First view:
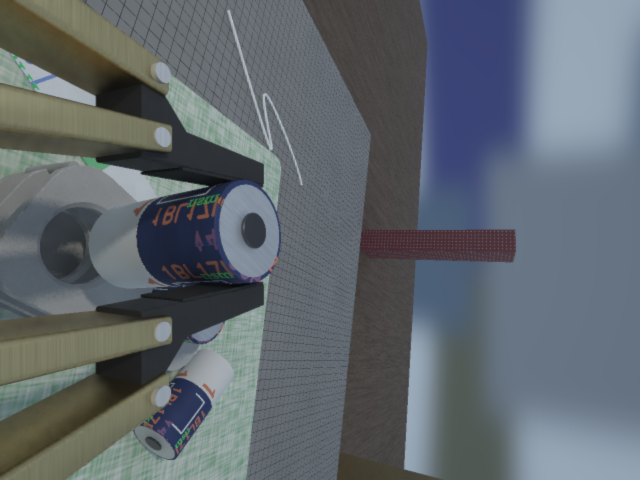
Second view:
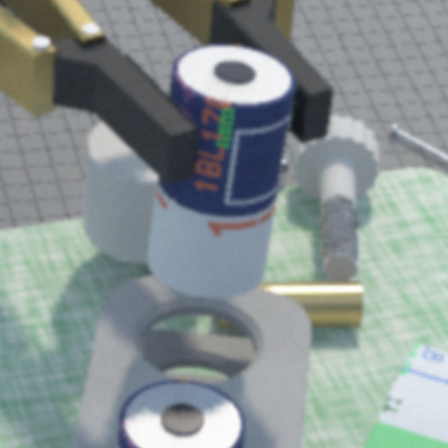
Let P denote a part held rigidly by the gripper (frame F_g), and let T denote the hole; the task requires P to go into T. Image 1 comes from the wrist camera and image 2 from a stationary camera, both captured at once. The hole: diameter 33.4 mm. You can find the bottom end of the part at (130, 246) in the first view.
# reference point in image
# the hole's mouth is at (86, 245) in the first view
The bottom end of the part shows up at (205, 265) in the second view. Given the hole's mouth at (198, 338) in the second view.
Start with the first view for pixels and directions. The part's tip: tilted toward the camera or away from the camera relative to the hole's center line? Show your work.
Tip at (130, 246)
50 mm back along its center line: (226, 234)
If it were straight, that would be at (232, 248)
The difference has a component of 5.9 px toward the camera
At about 1.91 px/mm, that's 5.9 / 1.91 = 3.1 mm
Its back end leans asin(3.1 / 50) = 4° that way, so its tip points away from the camera
Answer: away
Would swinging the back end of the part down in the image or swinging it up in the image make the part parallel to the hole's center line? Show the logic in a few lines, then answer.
Tip at (130, 246)
50 mm back along its center line: (226, 234)
If it were straight, that would be at (232, 248)
The difference has a component of 14.2 px up in the image
At about 2.96 px/mm, that's 14.2 / 2.96 = 4.8 mm
Its back end leans asin(4.8 / 50) = 6° that way, so its tip points down in the image
Answer: down
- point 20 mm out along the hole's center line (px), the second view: (203, 285)
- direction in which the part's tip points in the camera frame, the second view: [-0.13, 0.82, 0.55]
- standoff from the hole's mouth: 27.3 mm
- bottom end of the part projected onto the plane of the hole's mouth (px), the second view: (199, 339)
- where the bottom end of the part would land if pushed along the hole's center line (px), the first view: (86, 245)
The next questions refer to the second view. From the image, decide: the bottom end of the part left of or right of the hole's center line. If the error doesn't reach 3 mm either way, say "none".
none
